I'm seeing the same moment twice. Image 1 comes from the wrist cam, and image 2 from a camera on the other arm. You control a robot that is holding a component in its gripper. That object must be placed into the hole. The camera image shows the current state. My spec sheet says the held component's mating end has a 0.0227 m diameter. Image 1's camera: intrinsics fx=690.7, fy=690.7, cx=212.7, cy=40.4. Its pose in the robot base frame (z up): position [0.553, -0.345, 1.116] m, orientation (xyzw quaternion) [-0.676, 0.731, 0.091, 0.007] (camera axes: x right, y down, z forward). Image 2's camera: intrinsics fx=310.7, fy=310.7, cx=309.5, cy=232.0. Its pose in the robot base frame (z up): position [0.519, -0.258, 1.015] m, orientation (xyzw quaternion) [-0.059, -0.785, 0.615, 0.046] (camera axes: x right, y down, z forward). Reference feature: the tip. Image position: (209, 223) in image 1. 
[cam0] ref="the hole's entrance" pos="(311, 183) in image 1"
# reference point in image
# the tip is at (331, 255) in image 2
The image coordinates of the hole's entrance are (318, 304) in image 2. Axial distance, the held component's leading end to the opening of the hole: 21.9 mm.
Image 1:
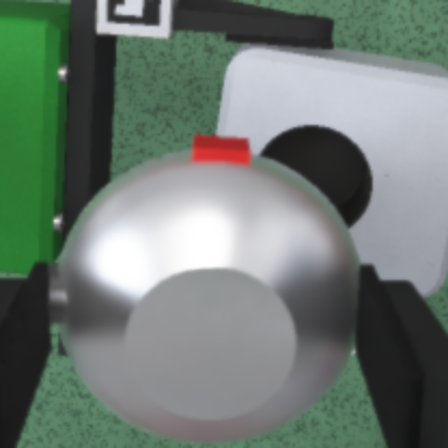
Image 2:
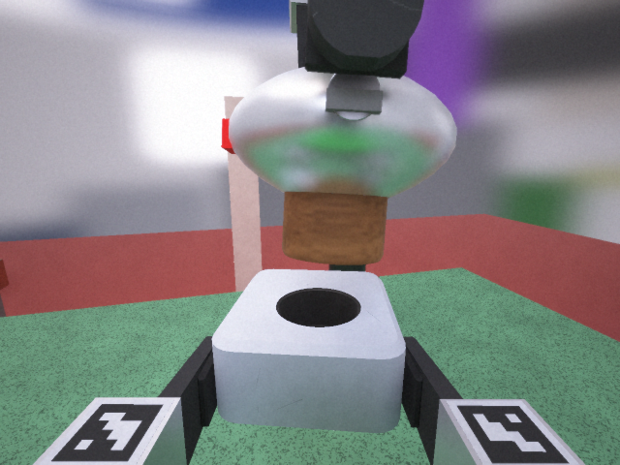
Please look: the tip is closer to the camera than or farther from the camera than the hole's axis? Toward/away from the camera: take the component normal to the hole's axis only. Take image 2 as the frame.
closer
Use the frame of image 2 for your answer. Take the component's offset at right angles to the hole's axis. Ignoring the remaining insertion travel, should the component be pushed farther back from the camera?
Yes.
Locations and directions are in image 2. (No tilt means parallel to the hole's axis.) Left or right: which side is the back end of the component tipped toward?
Right
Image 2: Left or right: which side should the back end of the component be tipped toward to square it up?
Left
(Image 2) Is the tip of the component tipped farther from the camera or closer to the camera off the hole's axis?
closer
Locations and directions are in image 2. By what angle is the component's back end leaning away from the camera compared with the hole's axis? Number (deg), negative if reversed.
8
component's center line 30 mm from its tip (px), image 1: (210, 315)
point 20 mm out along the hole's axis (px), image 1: (313, 218)
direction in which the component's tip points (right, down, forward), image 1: [-0.01, -0.19, 0.98]
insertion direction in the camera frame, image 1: [0.12, -0.12, 0.98]
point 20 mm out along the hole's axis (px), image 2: (318, 241)
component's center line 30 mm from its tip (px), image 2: (340, 118)
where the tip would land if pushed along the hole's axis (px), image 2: (330, 341)
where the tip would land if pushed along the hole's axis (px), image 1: (222, 184)
